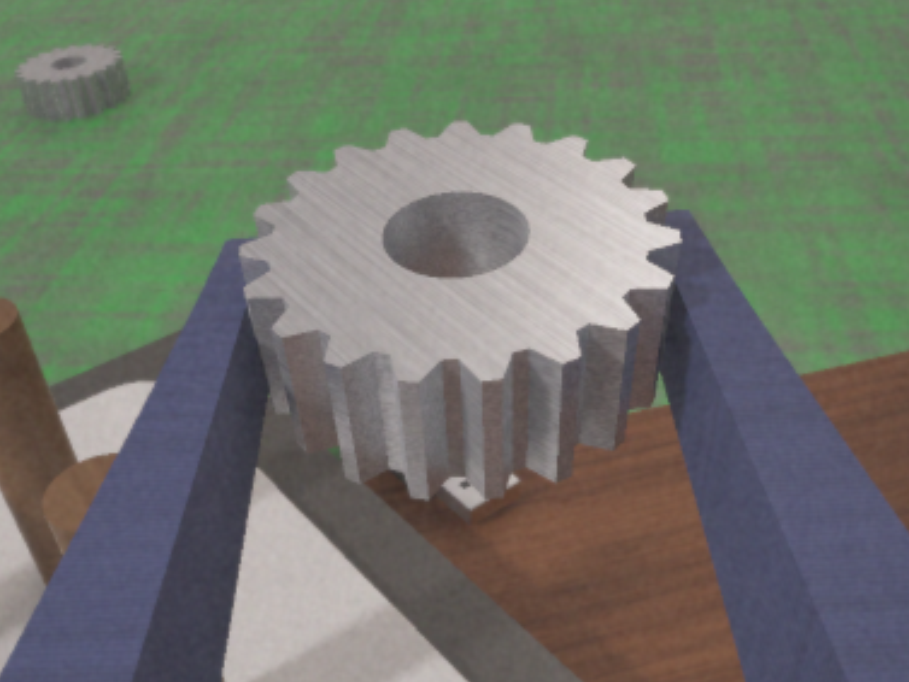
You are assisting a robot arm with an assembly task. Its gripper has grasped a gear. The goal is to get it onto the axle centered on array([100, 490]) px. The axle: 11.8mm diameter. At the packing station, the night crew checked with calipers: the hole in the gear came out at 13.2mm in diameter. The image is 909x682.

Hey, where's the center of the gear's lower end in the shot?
(461,350)
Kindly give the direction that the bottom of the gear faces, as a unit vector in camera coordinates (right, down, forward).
[0.08, 0.68, 0.73]
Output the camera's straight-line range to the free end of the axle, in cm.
10.5 cm
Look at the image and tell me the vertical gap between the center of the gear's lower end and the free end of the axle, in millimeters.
10.0 mm
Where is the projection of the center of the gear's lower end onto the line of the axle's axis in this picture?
(71,415)
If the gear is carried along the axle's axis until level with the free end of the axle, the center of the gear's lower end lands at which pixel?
(464,427)
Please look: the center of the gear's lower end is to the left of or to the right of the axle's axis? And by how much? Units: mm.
right, 38.4 mm
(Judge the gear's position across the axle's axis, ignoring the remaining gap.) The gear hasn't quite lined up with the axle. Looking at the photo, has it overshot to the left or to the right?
It has overshot to the right.
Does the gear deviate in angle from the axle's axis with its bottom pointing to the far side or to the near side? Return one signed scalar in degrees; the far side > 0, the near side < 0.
6.1
